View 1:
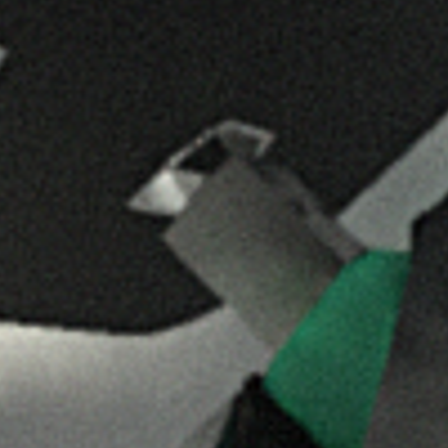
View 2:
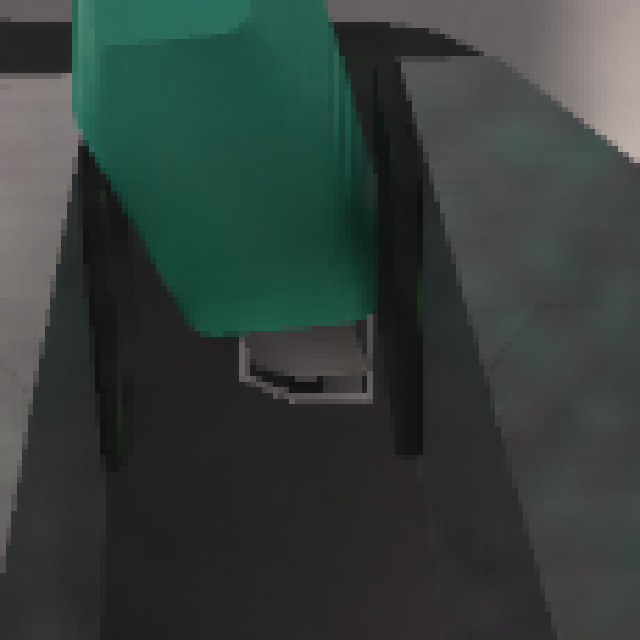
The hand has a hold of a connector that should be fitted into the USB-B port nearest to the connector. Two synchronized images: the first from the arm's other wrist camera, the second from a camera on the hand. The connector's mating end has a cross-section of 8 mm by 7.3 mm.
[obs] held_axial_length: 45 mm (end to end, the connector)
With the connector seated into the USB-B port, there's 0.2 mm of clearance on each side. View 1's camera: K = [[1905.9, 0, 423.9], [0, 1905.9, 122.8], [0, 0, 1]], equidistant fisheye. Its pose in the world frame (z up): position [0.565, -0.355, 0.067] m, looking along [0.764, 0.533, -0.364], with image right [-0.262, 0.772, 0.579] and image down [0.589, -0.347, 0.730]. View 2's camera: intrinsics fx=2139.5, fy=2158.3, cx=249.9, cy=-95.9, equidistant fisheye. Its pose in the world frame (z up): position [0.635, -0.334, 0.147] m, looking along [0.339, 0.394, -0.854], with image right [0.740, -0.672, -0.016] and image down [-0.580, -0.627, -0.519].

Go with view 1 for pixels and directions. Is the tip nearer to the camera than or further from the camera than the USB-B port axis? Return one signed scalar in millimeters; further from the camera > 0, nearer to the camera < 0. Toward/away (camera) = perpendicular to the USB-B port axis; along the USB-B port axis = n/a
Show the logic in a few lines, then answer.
View 1: tip at (223, 197), USB-B port at (206, 170)
View 2: tip at (309, 320), USB-B port at (306, 332)
Let g be the gap along the axis, d the offset away from view 1's camera, and s the offset to the right in view 1
s ≈ -0.2 mm
In view 1 it looks 2.1 mm out along the axis: 0.91 g + 0.41 d = 2.1
In view 2 it looks 0.8 mm out along the axis: 0.34 g + 0.9 d + 0.28 s = 0.8
Solving: g = 2.3 mm, d = 0.1 mm
Final answer: 0.1

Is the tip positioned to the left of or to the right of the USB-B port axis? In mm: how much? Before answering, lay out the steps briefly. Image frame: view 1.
Tip at (223, 197), USB-B port at (206, 170)
Gap along the axis ≈ 2.3 mm
Pushed straight in, it lands at (205, 172)
Its miss has a component of 2.3 px to the left
Scale that way ≈ 14.82 px/mm
Offset = 2.3 / 14.82 = 0.2 mm
Final answer: Left, 0.2 mm

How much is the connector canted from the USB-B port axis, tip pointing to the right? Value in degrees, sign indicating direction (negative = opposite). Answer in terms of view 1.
-8

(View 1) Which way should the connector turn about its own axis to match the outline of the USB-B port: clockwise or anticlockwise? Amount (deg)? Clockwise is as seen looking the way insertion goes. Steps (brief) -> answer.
Across its tip, its midline runs from (192, 238) to (254, 155)
Matched to the USB-B port, that would run from (190, 238) to (256, 155)
So it's rolled about 3° anticlockwise
Final answer: Clockwise, 3°

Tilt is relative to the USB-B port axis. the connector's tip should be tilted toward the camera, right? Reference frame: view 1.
yes
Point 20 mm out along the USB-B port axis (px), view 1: (376, 402)
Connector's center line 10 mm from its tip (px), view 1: (321, 295)
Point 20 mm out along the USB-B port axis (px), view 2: (309, 211)
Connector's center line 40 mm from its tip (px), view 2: (190, 29)
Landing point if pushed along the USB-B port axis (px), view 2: (309, 332)
